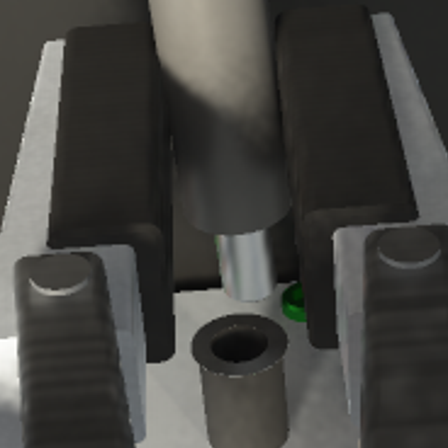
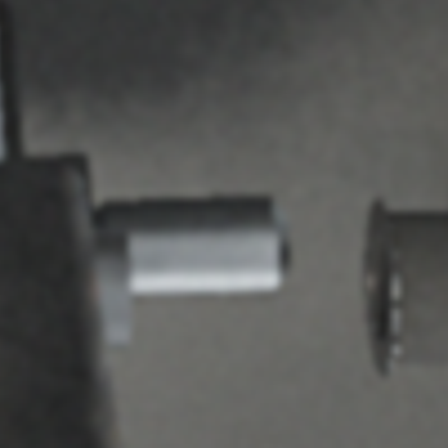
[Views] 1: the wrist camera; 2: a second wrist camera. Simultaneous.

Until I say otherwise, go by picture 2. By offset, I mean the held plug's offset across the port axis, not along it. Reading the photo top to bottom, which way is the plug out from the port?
Toward the top

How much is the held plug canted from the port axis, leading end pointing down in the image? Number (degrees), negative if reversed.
-1.7

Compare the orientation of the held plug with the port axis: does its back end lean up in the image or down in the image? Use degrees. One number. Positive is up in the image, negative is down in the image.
-1.7
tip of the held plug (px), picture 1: (250, 291)
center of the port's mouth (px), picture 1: (239, 344)
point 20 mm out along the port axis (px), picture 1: (222, 183)
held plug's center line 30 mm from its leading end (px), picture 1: (213, 36)
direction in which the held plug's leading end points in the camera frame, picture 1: [0.14, 0.85, 0.50]
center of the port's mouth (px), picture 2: (380, 287)
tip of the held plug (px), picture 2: (285, 242)
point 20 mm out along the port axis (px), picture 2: (24, 288)
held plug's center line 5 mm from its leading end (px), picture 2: (196, 245)
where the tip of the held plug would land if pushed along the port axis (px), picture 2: (377, 242)
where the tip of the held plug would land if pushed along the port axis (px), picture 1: (254, 331)
